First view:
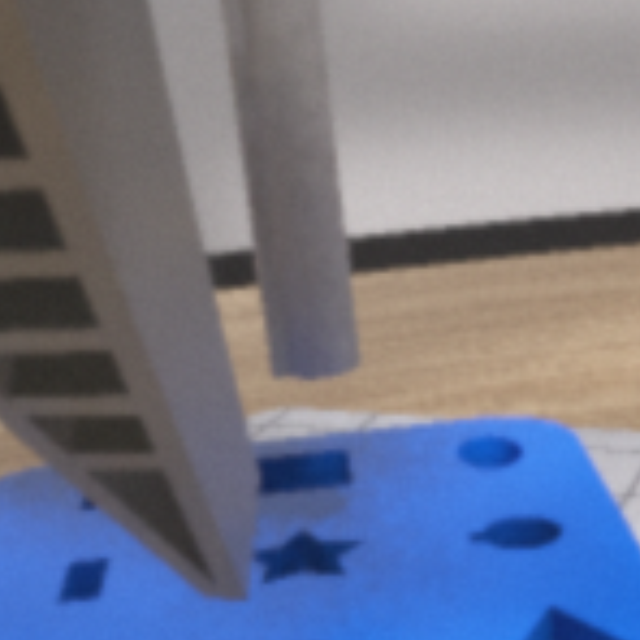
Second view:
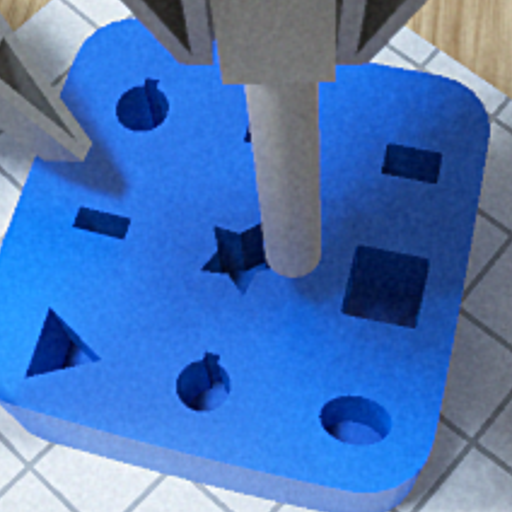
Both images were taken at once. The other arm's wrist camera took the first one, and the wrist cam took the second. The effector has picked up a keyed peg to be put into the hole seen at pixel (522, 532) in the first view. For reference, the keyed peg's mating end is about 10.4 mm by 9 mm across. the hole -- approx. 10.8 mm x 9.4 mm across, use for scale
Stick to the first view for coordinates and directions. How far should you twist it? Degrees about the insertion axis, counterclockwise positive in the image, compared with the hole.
-14
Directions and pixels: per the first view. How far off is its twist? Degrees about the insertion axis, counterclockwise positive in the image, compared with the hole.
+14
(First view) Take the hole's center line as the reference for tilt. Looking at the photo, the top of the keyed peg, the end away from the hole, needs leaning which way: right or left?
right
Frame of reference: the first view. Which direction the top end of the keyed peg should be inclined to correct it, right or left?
It should be inclined to the right.
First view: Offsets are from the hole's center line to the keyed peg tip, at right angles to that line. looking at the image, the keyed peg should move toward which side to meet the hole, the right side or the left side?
the right side
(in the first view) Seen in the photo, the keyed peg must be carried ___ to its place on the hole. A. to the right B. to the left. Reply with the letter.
A
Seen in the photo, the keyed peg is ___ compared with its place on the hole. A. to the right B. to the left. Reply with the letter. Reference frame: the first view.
B
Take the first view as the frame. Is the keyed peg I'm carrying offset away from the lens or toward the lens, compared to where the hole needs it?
It's offset away from the lens.
